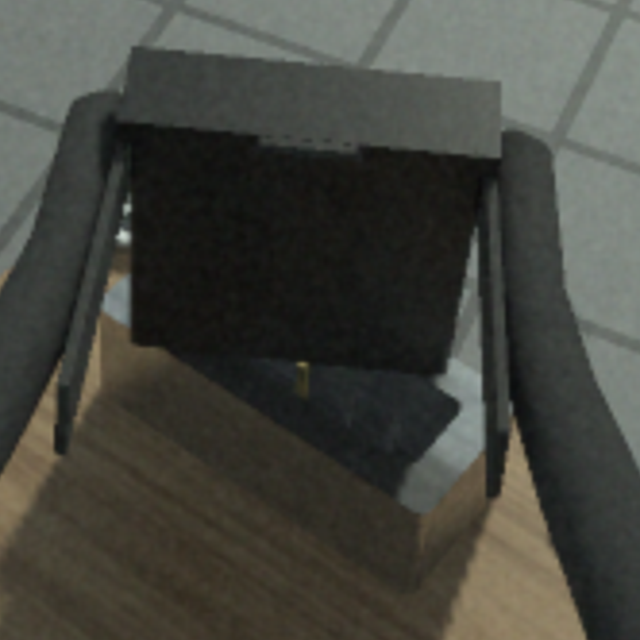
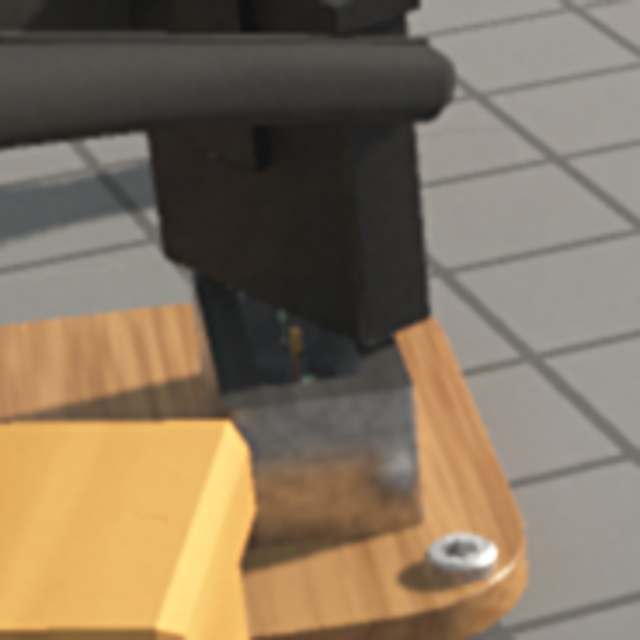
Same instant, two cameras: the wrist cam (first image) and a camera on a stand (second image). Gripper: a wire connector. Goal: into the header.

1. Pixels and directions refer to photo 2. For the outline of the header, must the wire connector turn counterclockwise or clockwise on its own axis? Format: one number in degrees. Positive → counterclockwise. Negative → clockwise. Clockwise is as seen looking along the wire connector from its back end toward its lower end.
-31.9
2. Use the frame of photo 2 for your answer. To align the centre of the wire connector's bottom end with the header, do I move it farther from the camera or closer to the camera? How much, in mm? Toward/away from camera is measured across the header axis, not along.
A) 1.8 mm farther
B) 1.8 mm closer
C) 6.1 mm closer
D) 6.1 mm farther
B
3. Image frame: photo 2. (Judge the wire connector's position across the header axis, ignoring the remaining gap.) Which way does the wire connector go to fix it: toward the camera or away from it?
Toward the camera, 1.8 mm.
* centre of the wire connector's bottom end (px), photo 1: (290, 328)
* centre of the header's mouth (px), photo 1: (305, 352)
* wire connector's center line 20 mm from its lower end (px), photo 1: (308, 148)
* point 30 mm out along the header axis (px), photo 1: (335, 70)
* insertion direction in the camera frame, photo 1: [-0.05, 0.70, 0.71]
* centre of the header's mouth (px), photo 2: (292, 311)
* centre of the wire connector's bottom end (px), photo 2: (294, 288)
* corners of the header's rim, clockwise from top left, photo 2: (226, 253), (318, 243), (365, 374), (263, 387)
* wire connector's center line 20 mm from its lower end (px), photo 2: (264, 21)
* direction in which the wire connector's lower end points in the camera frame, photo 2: [0.03, 0.82, 0.57]
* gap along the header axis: 1.0 mm
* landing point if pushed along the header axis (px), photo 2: (295, 301)
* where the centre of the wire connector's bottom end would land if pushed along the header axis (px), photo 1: (289, 336)
